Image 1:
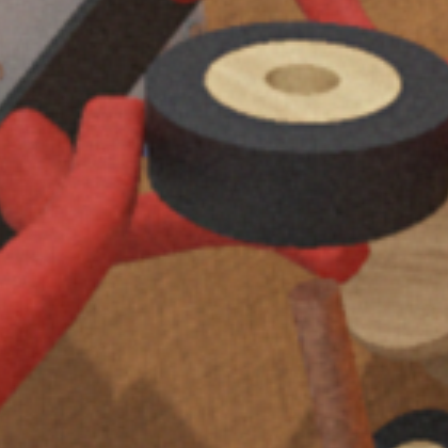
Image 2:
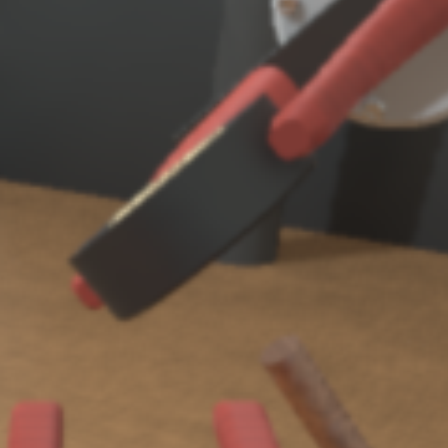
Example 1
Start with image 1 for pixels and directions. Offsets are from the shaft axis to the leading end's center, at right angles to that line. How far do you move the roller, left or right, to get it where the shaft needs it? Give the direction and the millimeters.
1 mm left
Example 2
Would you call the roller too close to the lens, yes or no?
Yes
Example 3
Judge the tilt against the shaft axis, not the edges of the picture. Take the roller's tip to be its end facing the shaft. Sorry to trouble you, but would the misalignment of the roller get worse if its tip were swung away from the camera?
Yes
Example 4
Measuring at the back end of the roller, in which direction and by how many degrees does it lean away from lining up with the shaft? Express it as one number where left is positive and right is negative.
-12°
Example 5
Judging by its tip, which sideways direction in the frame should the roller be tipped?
Right
